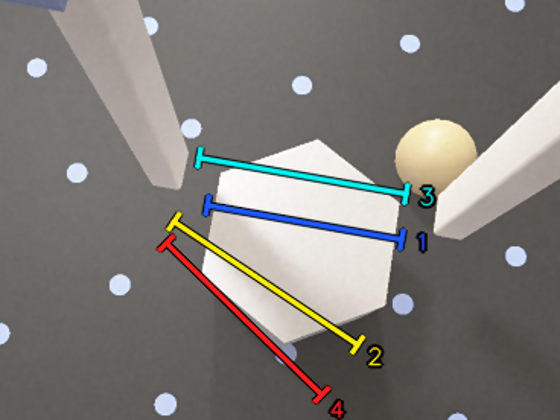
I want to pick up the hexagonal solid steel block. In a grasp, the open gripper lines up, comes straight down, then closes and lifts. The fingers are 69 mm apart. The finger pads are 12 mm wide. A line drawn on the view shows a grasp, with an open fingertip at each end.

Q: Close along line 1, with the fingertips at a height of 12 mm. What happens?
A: It's held firmly, and lifts cleanly.
